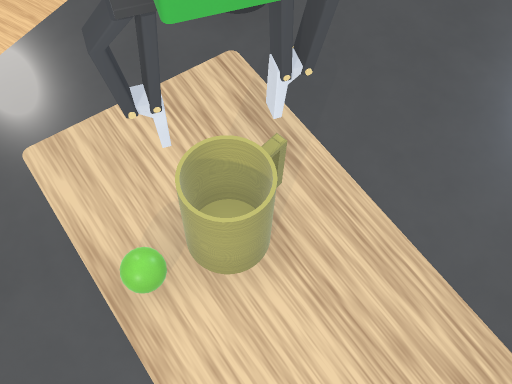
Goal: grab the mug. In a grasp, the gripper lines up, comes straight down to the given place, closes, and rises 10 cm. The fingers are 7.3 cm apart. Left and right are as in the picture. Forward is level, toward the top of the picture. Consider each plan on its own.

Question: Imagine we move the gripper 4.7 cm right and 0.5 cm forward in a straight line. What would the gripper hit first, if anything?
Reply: Nothing

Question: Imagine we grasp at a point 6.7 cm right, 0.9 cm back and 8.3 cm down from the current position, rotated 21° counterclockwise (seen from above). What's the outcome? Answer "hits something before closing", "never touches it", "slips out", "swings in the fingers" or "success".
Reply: hits something before closing

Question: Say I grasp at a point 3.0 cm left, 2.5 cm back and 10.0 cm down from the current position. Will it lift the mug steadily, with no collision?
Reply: Yes

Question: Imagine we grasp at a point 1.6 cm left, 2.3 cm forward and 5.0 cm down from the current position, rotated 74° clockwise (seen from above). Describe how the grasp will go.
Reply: The fingers miss it, and close on air.

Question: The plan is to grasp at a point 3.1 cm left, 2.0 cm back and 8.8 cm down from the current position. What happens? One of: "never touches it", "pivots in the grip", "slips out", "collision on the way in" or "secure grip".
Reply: secure grip

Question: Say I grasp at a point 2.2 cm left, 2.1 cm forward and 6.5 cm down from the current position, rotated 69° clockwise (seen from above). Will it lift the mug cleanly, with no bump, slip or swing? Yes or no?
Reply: Yes

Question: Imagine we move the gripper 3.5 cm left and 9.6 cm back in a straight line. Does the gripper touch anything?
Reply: No.

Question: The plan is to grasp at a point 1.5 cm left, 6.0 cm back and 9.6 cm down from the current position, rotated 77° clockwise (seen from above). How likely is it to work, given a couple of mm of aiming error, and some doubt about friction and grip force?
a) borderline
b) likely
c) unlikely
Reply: c

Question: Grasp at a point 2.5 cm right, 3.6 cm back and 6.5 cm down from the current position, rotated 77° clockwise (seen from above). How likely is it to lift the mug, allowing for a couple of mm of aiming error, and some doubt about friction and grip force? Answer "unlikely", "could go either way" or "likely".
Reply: likely

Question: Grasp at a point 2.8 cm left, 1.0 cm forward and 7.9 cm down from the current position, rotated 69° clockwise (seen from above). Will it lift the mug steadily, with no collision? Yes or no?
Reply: Yes

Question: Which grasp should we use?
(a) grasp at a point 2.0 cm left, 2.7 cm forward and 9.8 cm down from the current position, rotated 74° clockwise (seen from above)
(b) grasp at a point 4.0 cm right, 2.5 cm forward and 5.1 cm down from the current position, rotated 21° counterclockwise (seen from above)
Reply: (a)

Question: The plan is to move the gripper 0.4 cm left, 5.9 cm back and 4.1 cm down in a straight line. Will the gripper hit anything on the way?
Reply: No
